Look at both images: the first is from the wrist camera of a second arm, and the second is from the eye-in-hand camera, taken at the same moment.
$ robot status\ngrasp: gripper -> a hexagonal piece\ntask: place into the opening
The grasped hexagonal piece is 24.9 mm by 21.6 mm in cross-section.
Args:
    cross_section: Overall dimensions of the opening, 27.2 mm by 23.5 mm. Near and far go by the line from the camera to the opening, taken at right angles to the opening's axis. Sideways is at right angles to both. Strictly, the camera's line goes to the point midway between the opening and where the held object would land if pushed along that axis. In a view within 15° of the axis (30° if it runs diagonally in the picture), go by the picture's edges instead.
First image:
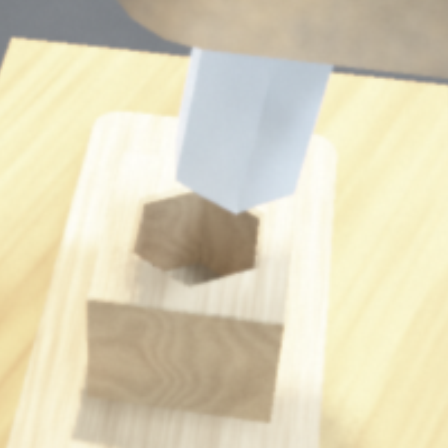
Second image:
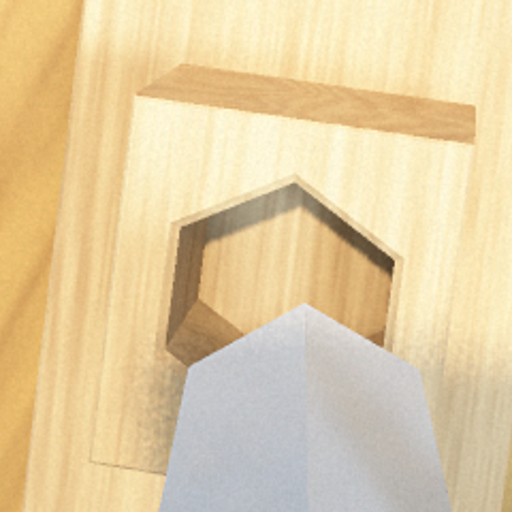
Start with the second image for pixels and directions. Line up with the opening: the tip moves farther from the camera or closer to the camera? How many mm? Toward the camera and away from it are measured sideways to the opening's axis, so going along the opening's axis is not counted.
3.5 mm closer

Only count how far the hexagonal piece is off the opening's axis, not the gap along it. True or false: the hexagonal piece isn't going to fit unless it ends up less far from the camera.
True
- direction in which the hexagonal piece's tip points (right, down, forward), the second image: [0.01, -0.06, 1.00]
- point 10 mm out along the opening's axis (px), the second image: [266, 332]
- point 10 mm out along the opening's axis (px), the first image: [200, 195]
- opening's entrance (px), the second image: [277, 307]
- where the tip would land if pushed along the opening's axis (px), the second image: [325, 360]
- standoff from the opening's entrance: 24.1 mm

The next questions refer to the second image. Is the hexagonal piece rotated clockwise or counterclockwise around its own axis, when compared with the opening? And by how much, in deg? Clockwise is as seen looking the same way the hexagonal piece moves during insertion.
7 degrees counterclockwise

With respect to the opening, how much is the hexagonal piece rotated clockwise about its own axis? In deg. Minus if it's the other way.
-7
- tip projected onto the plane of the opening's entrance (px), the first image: [225, 254]
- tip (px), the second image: [303, 433]
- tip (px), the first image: [234, 163]

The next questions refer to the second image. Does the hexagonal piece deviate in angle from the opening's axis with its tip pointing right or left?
left

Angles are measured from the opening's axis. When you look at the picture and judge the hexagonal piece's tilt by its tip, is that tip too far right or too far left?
The tip is too far left.

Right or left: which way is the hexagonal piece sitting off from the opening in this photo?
right
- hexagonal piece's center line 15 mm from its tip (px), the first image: [249, 102]
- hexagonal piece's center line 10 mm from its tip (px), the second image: [303, 471]
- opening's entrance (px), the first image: [197, 231]
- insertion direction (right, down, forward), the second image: [0.12, -0.05, 0.99]
